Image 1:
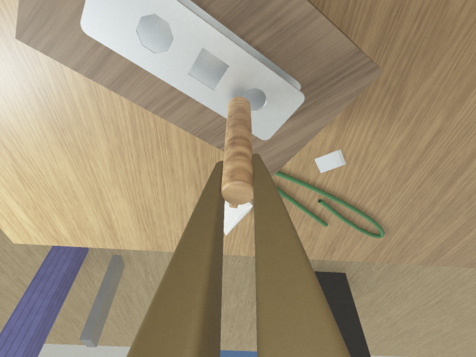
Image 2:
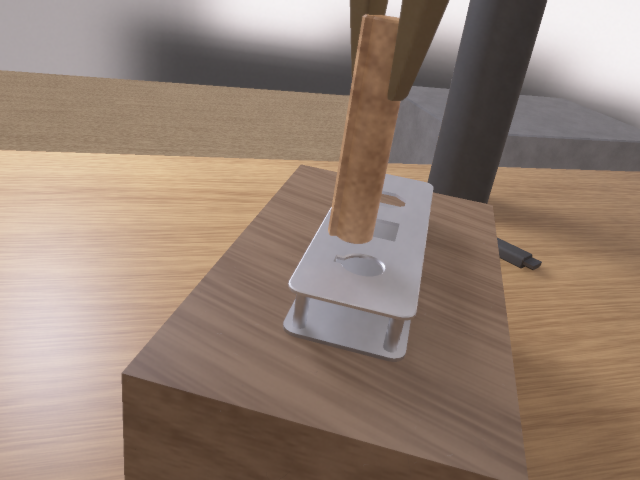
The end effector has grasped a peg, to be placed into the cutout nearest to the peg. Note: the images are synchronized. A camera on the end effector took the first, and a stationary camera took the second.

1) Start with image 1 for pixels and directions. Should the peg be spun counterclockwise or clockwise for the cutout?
Clockwise
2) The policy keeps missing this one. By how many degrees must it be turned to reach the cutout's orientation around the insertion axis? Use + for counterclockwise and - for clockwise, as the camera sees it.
-21.1°
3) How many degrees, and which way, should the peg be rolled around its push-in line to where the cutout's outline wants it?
21.1° clockwise.
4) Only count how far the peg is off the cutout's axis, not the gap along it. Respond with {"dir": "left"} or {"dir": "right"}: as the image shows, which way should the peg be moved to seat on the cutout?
{"dir": "right"}
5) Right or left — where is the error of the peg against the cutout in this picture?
Left
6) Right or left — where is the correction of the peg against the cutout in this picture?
Right
